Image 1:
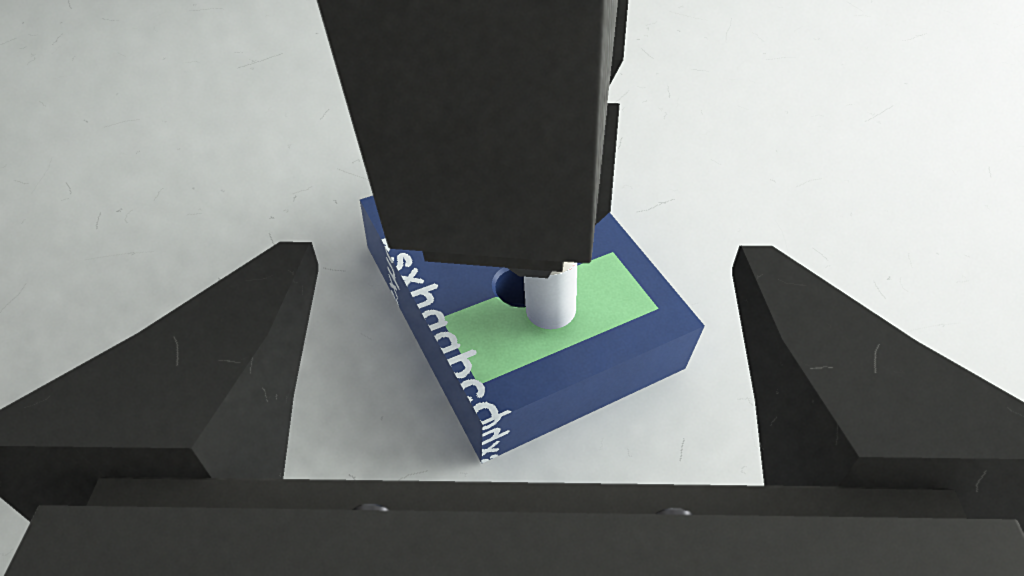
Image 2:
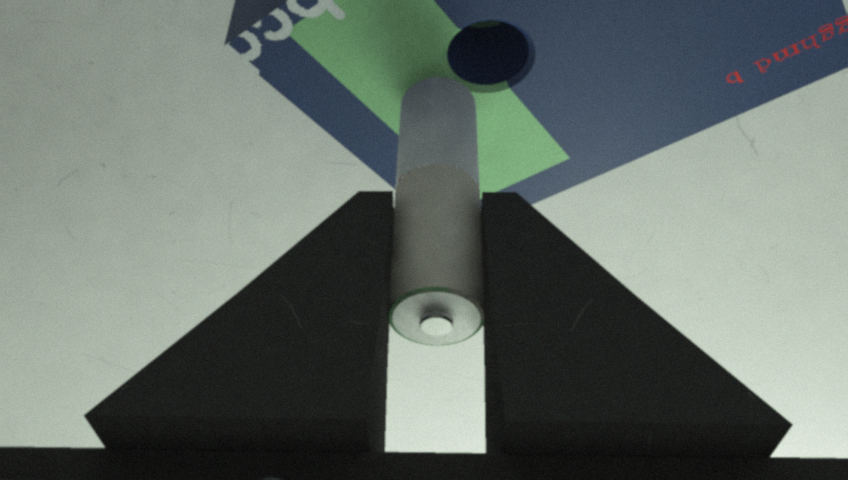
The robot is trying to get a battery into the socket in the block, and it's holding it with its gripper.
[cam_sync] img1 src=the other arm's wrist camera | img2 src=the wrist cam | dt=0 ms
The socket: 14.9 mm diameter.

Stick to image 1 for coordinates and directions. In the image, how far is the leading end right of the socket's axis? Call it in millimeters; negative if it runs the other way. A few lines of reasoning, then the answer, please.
Leading end at (550, 309), socket at (520, 285)
Gap along the axis ≈ 2.1 mm
Pushed straight in, it lands at (550, 314)
Its miss has a component of 33.1 px right
Scale that way ≈ 3.4 px/mm
Offset = 33.1 / 3.4 = 9.7 mm
So: 9.7
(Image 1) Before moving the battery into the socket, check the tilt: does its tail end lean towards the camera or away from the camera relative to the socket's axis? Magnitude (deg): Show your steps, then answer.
Leading end at (550, 309)
10 mm back along its center line: (550, 288)
If it were straight, that would be at (554, 287)
The difference has a component of 0.4 px towards the camera
At about 2.81 px/mm, that's 0.4 / 2.81 = 0.1 mm
Its tail end leans asin(0.1 / 10) = 1° that way, so its leading end points away from the camera
So: Towards, 1 deg
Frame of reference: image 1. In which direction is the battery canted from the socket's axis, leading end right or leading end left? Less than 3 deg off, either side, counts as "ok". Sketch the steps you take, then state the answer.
Leading end at (550, 309)
10 mm back along its center line: (550, 288)
If it were straight, that would be at (554, 287)
The difference has a component of 3.7 px left
At about 3.63 px/mm, that's 3.7 / 3.63 = 1.0 mm
Its tail end leans asin(1.0 / 10) = 6° that way, so its leading end points right
So: Right
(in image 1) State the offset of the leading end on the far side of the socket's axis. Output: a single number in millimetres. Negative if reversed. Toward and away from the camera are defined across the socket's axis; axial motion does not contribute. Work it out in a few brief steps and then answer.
Image 1: leading end at (550, 309), socket at (520, 285)
Image 2: leading end at (438, 107), socket at (488, 57)
Let g be the gap along the axis, d the offset away from image 1's camera, and s the offset to the right in image 1
s ≈ 9.7 mm
In image 1 it looks -6.2 mm out along the axis: 0.63 g + 0.78 d - 0.03 s = -6.2
In image 2 it looks -10.1 mm across the axis (right is positive): 1.0 d - 0.09 s = -10.1
Solving: g = 2.0 mm, d = -9.2 mm
So: -9.2
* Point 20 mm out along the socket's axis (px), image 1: (524, 239)
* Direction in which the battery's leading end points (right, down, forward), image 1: [0.06, 0.62, 0.78]
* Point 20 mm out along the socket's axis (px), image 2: (494, 137)
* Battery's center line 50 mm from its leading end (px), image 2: (436, 319)
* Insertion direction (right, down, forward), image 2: [0.00, -0.80, 0.60]
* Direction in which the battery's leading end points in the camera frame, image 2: [0.02, -0.74, 0.67]
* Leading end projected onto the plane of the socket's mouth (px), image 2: (438, 99)
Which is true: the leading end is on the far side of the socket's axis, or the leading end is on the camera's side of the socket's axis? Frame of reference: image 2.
Far side
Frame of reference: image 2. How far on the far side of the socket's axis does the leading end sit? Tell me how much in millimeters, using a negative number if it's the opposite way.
9.4
